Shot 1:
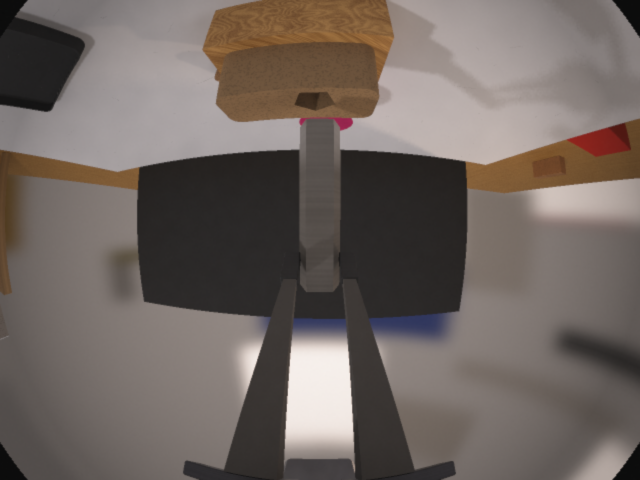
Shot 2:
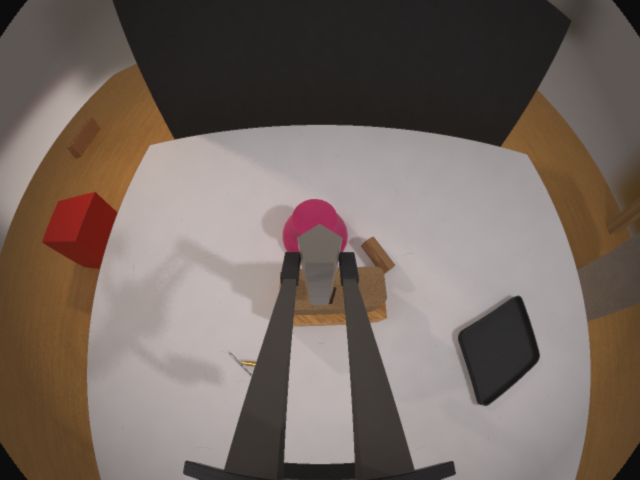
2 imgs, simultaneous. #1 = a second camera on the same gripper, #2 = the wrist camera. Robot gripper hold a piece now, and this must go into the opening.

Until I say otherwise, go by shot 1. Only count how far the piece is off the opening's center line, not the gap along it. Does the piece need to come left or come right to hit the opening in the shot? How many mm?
Left, 3.8 mm

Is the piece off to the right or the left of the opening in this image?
The right

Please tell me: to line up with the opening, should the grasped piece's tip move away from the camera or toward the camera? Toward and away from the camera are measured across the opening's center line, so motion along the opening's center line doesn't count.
away

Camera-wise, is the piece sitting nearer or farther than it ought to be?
nearer

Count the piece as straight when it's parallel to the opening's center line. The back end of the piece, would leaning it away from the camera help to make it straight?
No

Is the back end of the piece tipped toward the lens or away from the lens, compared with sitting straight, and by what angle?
Away from the lens, 3°
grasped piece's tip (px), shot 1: (320, 124)
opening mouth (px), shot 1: (314, 101)
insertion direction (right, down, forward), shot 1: [0.01, -1.00, -0.08]
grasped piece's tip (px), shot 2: (319, 293)
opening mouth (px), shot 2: (323, 292)
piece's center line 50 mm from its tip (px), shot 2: (319, 276)
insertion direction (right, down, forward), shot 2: [-0.01, 0.43, 0.90]
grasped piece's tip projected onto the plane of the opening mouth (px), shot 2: (319, 298)
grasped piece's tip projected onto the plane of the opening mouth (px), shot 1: (320, 97)

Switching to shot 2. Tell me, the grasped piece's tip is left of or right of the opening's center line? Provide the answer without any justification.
left

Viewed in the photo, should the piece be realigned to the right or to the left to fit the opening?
Right
